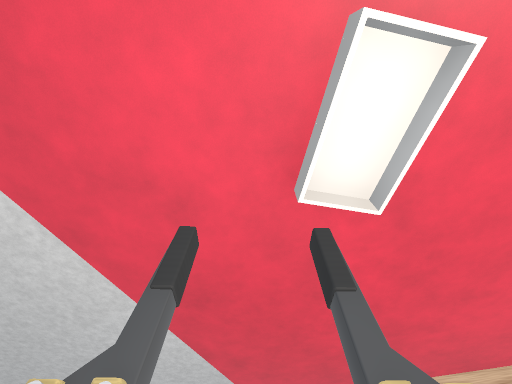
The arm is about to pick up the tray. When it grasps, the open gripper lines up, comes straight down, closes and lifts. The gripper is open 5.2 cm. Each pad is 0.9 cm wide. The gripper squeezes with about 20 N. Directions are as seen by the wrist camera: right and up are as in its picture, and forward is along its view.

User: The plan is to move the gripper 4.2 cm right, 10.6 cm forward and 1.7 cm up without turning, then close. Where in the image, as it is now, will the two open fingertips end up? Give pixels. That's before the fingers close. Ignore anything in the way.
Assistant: [271, 195] and [325, 196]

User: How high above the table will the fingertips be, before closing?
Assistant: 0.7 cm

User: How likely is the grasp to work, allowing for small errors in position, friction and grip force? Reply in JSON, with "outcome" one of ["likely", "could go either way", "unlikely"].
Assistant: {"outcome": "unlikely"}

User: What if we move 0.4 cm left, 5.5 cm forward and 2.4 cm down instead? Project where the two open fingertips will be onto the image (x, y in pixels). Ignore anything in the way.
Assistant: [213, 253] and [285, 254]

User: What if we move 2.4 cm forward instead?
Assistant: [209, 227] and [299, 228]
